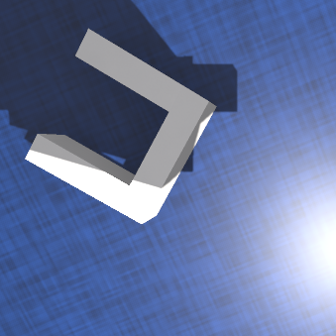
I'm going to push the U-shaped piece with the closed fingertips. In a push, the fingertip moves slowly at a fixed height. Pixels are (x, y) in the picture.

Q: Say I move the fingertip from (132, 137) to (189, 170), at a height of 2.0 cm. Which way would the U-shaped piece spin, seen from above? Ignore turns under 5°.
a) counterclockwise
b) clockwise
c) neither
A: c
